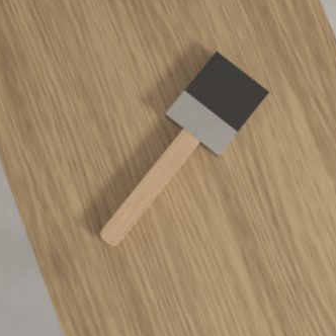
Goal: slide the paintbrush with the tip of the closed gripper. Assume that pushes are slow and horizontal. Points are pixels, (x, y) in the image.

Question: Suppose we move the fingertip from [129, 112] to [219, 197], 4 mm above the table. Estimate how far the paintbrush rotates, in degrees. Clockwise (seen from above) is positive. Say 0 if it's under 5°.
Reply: -44
